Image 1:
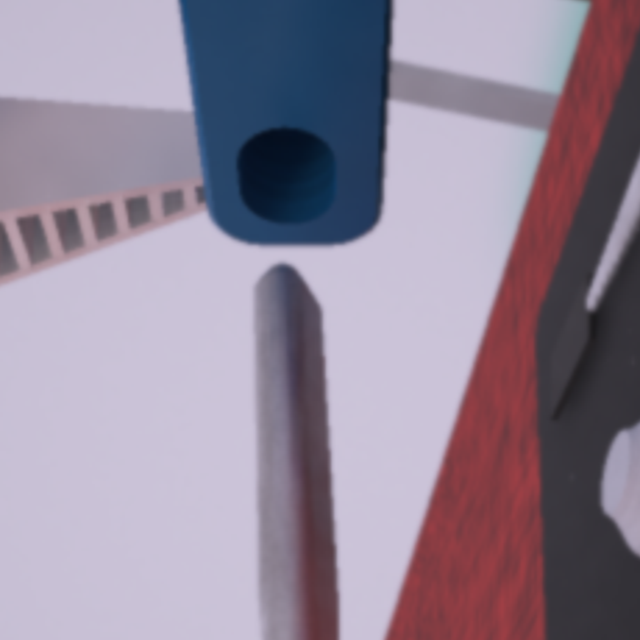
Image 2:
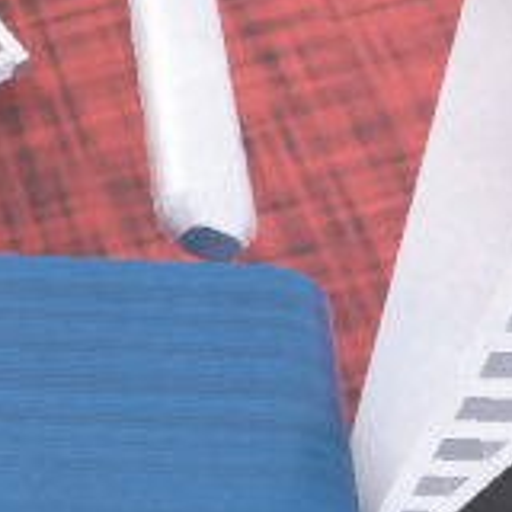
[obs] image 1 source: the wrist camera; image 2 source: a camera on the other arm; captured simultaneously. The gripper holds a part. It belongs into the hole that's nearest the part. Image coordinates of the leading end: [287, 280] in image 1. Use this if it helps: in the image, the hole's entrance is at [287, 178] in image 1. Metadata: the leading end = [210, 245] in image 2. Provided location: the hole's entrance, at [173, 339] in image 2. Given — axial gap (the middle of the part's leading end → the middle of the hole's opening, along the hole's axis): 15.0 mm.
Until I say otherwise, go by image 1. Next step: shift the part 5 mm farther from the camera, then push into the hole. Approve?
No. That move goes the wrong way. Swing the part's rear end 3° left and 2° farther from the camera, pivoting on its leading end. Turn it 24° clockwise, as seen from its rear end. Shift the part 5 mm closer to the camera. Then push it straight in.
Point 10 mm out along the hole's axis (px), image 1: [285, 229]
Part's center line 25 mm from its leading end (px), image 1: [292, 424]
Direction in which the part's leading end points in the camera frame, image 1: [-0.05, -0.83, 0.55]
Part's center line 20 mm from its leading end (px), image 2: [193, 136]
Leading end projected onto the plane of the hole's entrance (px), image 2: [218, 341]
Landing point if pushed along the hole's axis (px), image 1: [289, 202]
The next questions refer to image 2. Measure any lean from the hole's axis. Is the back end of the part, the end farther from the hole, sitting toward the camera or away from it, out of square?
Away from it
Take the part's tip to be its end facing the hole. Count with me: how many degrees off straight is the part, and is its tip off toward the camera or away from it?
2 degrees, toward the camera.
